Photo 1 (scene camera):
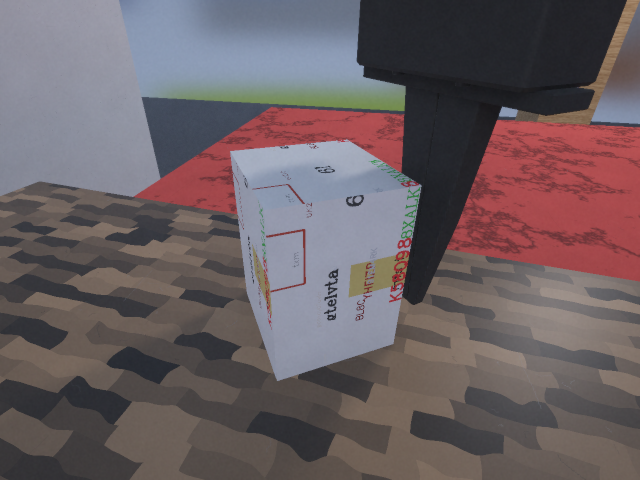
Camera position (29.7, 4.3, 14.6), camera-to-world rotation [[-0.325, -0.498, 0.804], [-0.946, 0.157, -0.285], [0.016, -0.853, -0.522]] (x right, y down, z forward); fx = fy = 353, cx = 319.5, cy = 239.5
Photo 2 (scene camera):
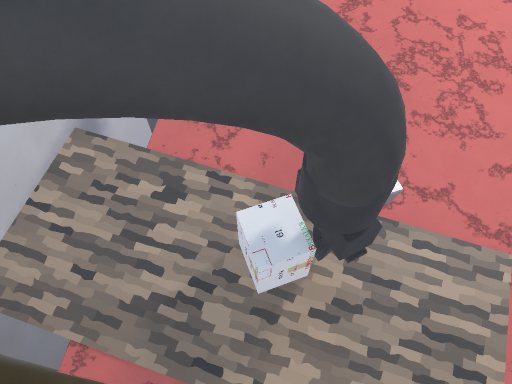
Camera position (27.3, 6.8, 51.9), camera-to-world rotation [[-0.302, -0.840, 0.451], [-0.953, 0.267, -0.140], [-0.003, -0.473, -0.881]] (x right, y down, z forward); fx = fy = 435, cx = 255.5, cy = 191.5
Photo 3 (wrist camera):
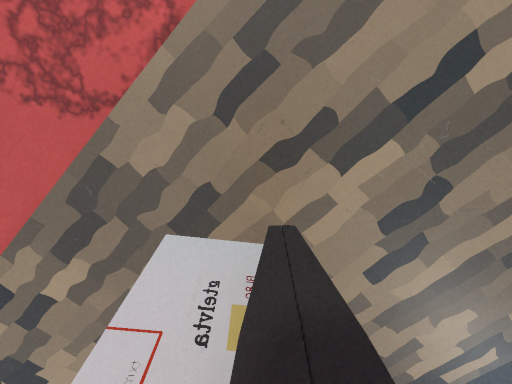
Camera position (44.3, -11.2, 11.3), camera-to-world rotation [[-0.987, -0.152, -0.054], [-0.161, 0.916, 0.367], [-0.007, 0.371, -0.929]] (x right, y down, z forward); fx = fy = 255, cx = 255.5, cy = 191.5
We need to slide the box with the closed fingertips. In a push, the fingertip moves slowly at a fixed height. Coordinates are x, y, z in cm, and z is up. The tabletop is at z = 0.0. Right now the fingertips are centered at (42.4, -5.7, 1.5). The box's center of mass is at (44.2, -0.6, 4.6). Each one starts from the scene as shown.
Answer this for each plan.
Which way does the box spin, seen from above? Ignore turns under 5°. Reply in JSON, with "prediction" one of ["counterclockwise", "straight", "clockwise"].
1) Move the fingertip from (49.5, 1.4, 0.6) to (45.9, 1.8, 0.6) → {"prediction": "counterclockwise"}
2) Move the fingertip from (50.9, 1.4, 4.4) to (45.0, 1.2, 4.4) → {"prediction": "counterclockwise"}
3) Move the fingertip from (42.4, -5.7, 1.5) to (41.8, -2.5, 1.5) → {"prediction": "clockwise"}
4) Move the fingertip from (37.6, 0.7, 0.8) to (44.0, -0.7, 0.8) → {"prediction": "straight"}
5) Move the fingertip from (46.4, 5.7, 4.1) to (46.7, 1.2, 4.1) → {"prediction": "clockwise"}
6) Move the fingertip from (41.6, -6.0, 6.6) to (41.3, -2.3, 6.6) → {"prediction": "clockwise"}
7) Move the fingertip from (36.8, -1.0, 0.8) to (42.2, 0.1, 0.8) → {"prediction": "clockwise"}
